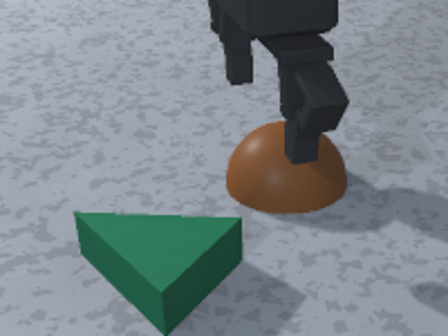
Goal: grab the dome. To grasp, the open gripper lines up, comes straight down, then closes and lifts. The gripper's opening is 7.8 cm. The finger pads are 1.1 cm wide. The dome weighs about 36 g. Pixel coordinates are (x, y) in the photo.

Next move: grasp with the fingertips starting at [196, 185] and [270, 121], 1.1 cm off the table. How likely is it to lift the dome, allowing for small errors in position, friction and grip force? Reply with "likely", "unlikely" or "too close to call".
unlikely
